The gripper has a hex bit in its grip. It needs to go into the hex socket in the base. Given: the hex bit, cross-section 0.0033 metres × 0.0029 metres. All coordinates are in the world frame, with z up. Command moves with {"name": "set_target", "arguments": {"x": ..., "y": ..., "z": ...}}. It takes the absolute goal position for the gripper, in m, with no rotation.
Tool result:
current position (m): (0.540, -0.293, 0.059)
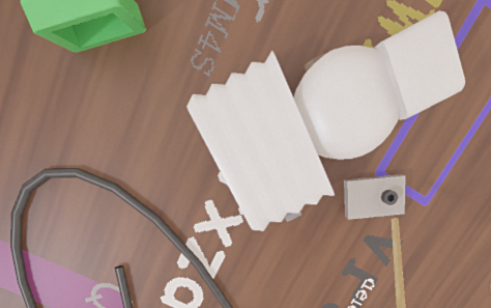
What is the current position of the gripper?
(0.540, -0.293, 0.059)
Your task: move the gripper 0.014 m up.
{"name": "set_target", "arguments": {"x": 0.540, "y": -0.293, "z": 0.073}}
